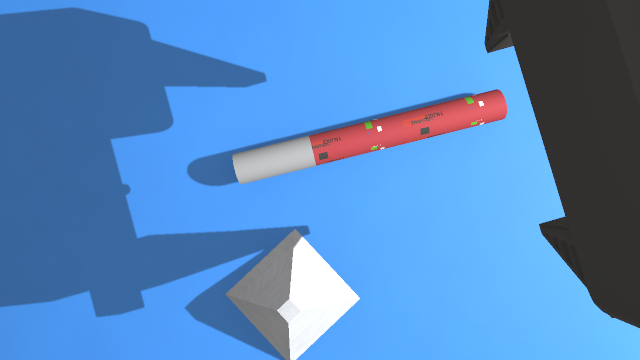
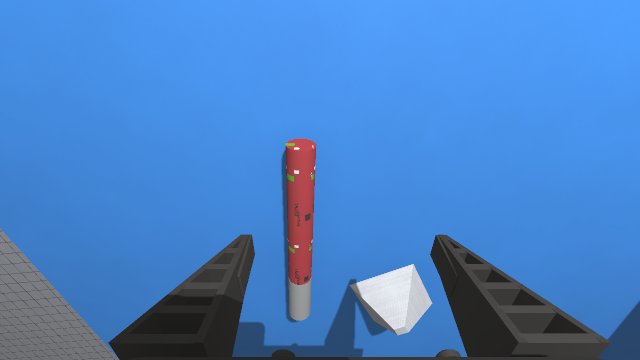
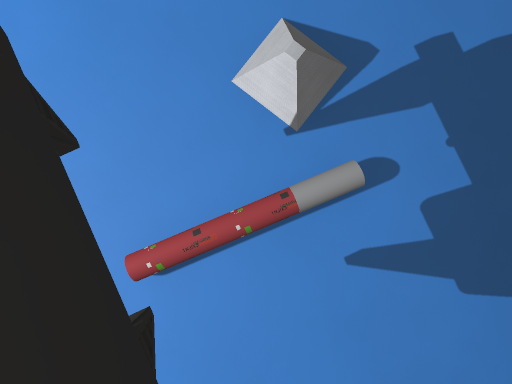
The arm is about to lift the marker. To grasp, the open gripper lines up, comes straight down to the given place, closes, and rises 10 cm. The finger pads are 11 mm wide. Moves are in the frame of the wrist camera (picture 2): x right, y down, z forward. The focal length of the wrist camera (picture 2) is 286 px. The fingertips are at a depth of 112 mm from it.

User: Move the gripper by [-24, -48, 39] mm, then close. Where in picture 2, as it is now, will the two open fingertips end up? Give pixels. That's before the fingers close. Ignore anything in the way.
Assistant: [225, 135] and [358, 136]

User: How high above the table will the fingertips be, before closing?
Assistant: 5 mm

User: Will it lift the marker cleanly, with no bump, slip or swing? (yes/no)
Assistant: yes

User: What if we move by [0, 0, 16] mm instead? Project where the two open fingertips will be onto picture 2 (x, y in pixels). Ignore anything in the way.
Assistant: [262, 236] and [418, 236]
